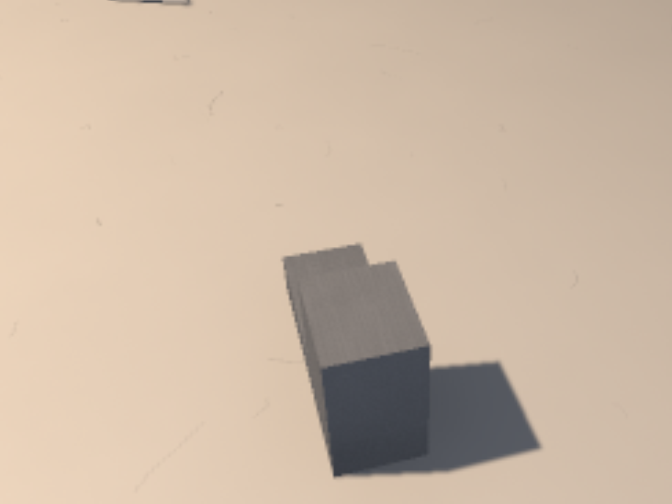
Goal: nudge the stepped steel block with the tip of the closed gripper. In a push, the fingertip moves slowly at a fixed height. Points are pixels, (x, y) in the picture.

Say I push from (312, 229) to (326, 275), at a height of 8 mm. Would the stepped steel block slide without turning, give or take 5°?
Yes.
